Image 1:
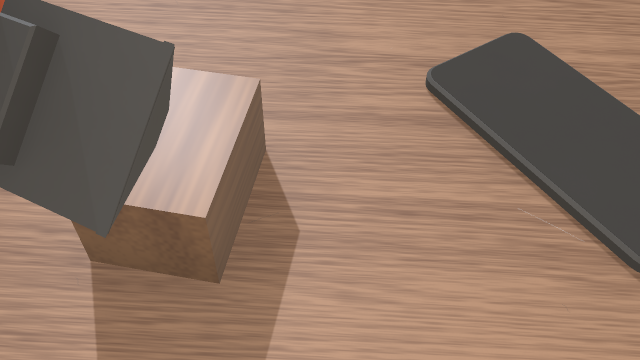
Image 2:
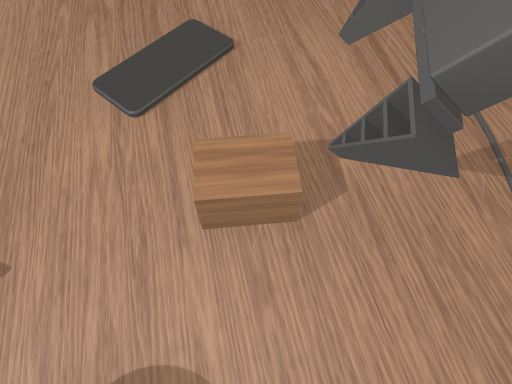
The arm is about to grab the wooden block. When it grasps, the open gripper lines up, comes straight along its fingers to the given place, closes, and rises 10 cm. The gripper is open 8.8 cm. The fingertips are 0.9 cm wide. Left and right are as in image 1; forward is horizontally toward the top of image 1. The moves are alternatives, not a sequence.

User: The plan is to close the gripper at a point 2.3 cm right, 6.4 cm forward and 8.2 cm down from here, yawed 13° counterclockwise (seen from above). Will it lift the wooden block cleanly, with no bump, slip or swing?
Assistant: Yes

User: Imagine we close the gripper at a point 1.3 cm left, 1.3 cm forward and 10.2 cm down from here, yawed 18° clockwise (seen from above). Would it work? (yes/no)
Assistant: no

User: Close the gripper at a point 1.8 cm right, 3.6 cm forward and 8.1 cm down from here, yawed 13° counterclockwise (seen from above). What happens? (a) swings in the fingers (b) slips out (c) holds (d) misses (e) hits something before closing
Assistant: c
